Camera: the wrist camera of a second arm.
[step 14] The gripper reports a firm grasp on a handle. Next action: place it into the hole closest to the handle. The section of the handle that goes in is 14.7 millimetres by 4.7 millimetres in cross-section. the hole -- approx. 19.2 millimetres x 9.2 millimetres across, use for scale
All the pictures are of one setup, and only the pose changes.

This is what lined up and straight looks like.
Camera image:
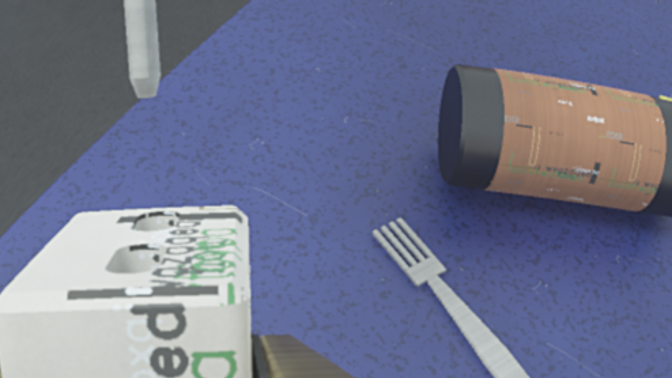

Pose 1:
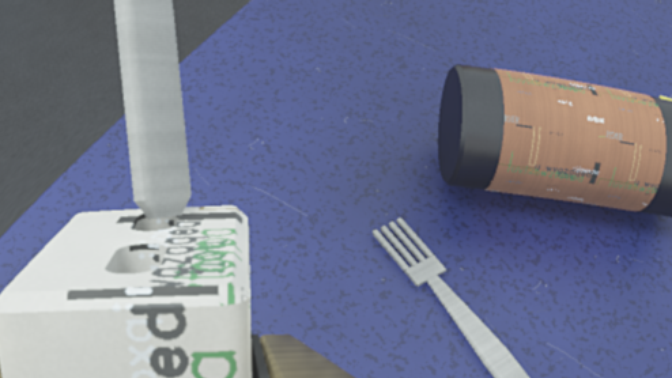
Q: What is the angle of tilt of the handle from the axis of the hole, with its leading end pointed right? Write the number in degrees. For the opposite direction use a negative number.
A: 2

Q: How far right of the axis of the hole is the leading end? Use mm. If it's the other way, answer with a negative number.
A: 2
